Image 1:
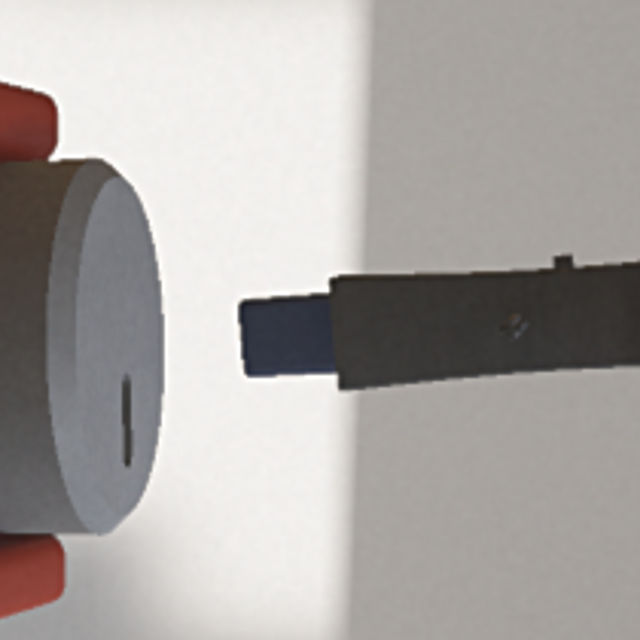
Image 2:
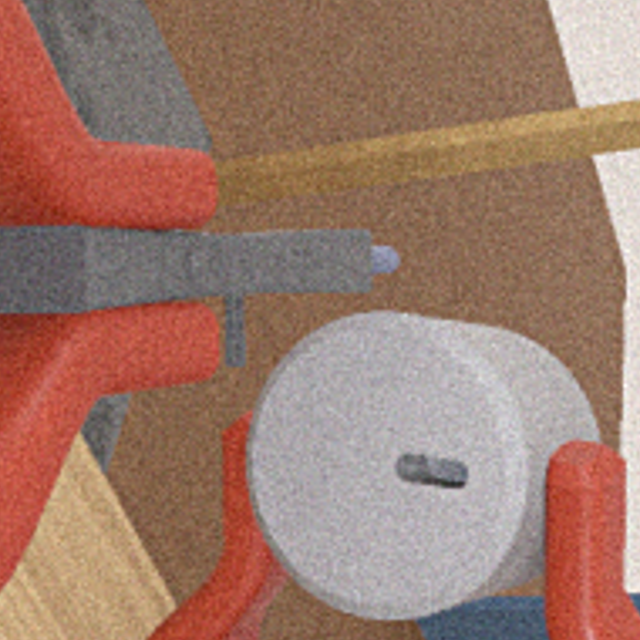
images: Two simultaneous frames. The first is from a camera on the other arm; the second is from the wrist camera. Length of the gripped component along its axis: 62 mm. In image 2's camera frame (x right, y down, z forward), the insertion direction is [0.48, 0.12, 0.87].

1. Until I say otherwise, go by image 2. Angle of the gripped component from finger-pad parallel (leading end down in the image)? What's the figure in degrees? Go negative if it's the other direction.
0
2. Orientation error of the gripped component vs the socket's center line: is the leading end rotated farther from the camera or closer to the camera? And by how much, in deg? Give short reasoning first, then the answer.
Leading end at (365, 260)
50 mm back along its center line: (111, 267)
If it were straight, that would be at (139, 211)
The difference has a component of 25.4 px farther from the camera
At about 9.63 px/mm, that's 25.4 / 9.63 = 2.6 mm
Its back end leans asin(2.6 / 50) = 3° that way, so its leading end points closer to the camera
Final answer: closer, 3°
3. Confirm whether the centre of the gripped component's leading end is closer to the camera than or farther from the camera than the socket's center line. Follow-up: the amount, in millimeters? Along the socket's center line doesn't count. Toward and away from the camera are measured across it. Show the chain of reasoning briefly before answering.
Image 2: leading end at (365, 260), socket at (431, 471)
Image 1: leading end at (243, 338), socket at (127, 420)
Let g be the gap along the axis, d the offset away from image 2's camera, and s the offset downward in image 2
s ≈ -23.8 mm
In image 2 it looks 4.6 mm out along the axis: 0.36 g + 0.92 d + 0.17 s = 4.6
In image 1 it looks 12.9 mm out along the axis: 0.97 g - 0.03 d - 0.26 s = 12.9
Solving: g = 7.1 mm, d = 6.6 mm
Final answer: farther, 6.6 mm
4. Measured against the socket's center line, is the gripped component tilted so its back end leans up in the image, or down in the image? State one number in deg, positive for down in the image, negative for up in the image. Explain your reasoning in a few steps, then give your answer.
Leading end at (365, 260)
50 mm back along its center line: (111, 267)
If it were straight, that would be at (139, 211)
The difference has a component of 56.1 px down in the image
At about 11.36 px/mm, that's 56.1 / 11.36 = 4.9 mm
Its back end leans asin(4.9 / 50) = 6° that way, so its leading end points up in the image
Final answer: 6
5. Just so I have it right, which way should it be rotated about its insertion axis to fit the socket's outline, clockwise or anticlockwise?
Clockwise
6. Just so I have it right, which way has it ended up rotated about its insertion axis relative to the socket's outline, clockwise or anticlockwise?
Anticlockwise
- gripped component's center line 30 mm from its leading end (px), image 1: (527, 320)
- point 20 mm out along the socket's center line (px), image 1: (337, 421)
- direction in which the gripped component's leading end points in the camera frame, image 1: [-0.91, 0.07, 0.41]
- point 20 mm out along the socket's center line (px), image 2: (363, 477)
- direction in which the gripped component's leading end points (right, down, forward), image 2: [0.53, 0.03, 0.85]
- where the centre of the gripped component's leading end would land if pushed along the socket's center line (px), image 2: (388, 265)
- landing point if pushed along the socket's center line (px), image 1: (180, 339)
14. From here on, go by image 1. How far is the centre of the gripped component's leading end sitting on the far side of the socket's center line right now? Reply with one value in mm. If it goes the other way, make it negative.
23.3
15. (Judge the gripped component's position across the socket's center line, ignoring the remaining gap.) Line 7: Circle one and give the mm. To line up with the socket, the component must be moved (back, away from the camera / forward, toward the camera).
Forward, toward the camera, 23.3 mm
